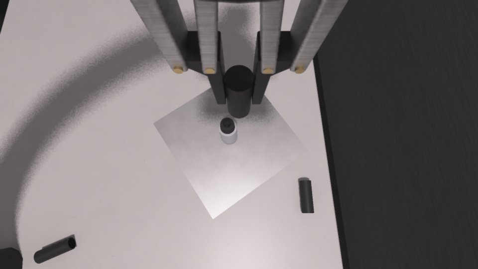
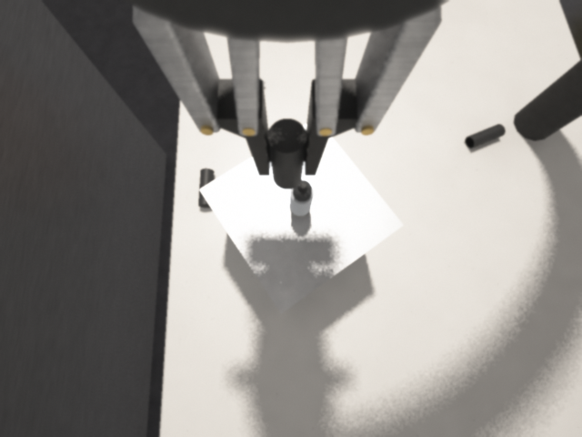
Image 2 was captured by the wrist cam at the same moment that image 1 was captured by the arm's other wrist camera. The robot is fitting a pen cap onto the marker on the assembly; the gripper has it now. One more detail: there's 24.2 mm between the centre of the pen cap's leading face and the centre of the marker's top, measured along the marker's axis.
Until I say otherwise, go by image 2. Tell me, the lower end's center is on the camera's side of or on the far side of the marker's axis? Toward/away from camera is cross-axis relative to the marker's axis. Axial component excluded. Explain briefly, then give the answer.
Image 2: lower end at (287, 176), marker at (303, 185)
Image 1: lower end at (239, 107), marker at (226, 122)
Let g be the gap along the axis, d the offset away from image 2's camera, and s the offset to the right in image 2
s ≈ -10.5 mm
In image 2 it looks 3.9 mm out along the axis: 0.36 g + 0.93 d + 0.06 s = 3.9
In image 1 it looks 9.2 mm out along the axis: 0.32 g - 0.92 d + 0.25 s = 9.2
Solving: g = 24.1 mm, d = -4.5 mm
=> Camera's side
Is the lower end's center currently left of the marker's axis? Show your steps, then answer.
Lower end at (287, 176), marker at (303, 185)
Gap along the axis ≈ 24.2 mm
Pushed straight on, it lands at (287, 190)
Its miss has a component of 15.7 px left
Scale that way ≈ 1.49 px/mm
Offset = 15.7 / 1.49 = 10.5 mm
=> Yes
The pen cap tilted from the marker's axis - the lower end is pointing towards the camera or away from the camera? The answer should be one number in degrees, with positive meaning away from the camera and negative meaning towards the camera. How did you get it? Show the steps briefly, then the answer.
If it were straight, the pen cap would be seen about 23° from end-on
It's seen about 23° from end-on
Its tail end leans 23 - 23 = 0°
=> 0
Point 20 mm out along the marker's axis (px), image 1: (225, 114)
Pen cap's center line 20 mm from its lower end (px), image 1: (239, 97)
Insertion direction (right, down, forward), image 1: [0.00, 0.27, 0.96]
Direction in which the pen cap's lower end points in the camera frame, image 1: [0.00, 0.27, 0.96]
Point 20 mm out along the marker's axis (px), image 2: (305, 173)
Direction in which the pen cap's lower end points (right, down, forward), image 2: [0.00, 0.27, 0.96]
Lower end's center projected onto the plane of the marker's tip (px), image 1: (239, 118)
